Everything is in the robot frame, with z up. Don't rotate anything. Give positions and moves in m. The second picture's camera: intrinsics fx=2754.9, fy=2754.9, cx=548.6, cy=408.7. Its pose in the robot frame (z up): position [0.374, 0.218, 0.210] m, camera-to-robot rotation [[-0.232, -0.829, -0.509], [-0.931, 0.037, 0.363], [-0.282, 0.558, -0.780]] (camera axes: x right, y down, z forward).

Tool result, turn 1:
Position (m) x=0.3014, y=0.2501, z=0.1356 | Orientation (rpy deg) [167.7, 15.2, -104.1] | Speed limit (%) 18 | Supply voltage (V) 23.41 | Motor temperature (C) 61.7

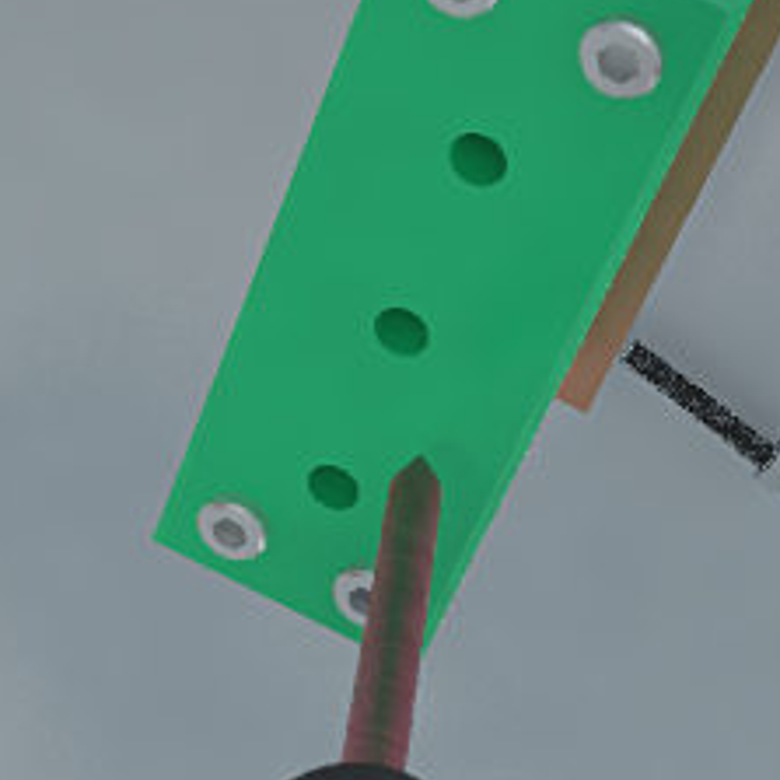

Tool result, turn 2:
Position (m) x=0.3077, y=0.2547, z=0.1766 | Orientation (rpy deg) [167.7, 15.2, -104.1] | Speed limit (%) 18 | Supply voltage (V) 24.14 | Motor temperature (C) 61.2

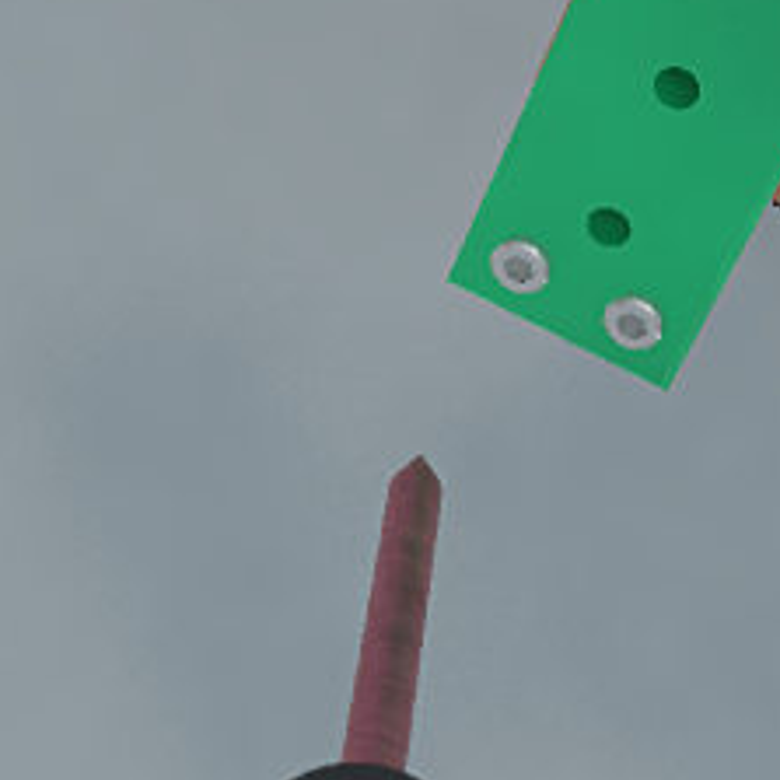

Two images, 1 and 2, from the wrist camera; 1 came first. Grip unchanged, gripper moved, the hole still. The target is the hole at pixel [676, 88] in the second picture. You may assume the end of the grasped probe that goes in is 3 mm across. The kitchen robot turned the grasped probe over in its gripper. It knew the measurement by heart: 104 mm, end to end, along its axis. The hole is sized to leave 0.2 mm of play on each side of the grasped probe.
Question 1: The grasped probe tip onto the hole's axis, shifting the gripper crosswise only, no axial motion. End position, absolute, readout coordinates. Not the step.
x=0.3070, y=0.2513, z=0.1766
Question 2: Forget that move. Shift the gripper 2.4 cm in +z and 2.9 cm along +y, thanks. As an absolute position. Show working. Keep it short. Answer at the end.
Now at x=0.3077, y=0.2547, z=0.1766
Move by x=0.0000, y=0.0290, z=0.0240
x: 0.3077 + 0.0000 = 0.3077
y: 0.2547 + 0.0290 = 0.2837
z: 0.1766 + 0.0240 = 0.2006
So: x=0.3077, y=0.2837, z=0.2006
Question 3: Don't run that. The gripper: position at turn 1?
x=0.3014, y=0.2501, z=0.1356
